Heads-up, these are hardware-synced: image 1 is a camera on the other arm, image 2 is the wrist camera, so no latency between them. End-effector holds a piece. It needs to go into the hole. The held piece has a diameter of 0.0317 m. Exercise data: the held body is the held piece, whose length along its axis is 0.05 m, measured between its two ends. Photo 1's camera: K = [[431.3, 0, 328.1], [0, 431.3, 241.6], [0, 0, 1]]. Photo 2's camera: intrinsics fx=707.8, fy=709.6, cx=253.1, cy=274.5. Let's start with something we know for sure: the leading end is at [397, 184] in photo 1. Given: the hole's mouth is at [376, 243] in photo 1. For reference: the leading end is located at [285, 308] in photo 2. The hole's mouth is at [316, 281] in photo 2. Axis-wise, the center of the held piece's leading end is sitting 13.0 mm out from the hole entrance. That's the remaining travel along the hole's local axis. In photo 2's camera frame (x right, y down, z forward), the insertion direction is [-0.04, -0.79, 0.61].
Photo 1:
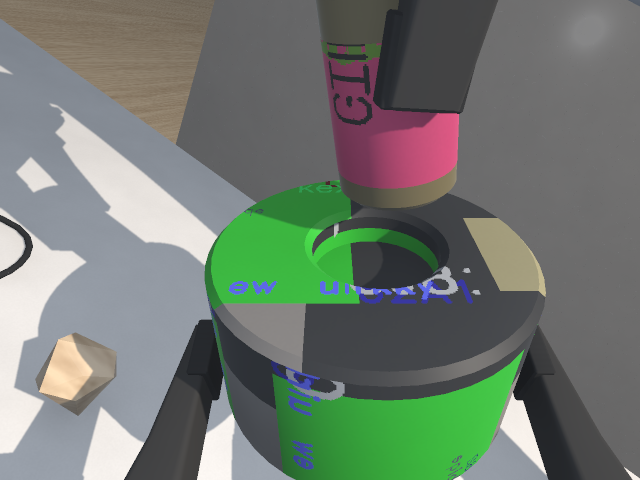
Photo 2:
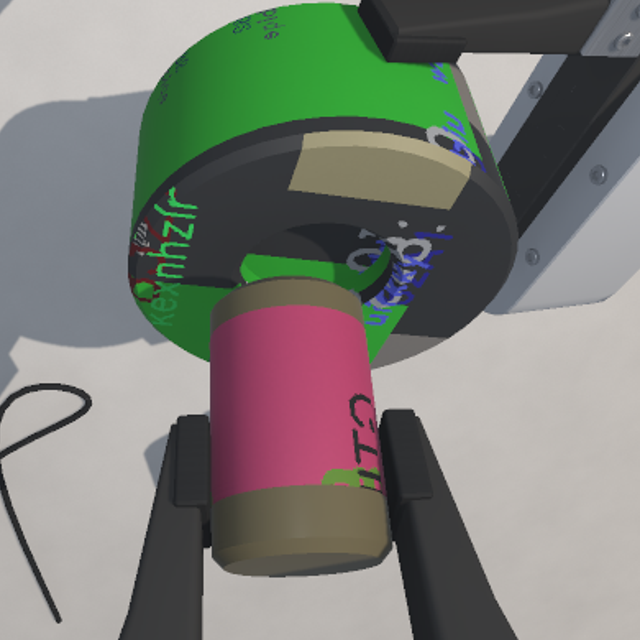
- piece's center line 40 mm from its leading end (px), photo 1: [389, 28]
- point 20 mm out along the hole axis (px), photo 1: [380, 176]
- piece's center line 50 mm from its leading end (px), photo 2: [302, 564]
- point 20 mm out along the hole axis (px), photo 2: [325, 355]
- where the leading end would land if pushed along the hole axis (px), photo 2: [281, 260]
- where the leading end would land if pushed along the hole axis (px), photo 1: [393, 224]
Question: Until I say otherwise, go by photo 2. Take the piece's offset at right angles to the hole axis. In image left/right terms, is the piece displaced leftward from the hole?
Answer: Yes
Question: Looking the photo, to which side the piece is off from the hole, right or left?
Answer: Left
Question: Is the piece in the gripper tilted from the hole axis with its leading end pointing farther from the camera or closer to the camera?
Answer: closer
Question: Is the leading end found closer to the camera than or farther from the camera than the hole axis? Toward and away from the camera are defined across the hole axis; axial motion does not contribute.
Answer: closer
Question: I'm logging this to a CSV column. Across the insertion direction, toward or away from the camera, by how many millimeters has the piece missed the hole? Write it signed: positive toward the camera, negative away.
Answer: 9
